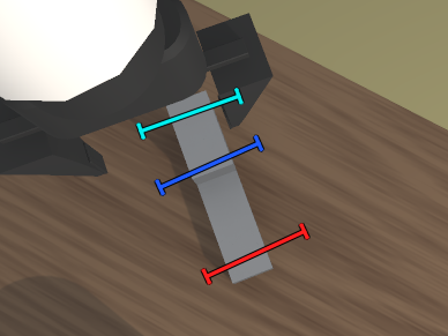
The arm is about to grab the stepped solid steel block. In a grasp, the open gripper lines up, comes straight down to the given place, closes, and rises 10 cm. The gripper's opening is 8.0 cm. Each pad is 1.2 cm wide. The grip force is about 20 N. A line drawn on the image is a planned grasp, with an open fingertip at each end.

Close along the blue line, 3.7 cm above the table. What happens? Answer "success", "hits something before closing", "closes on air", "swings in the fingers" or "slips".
success
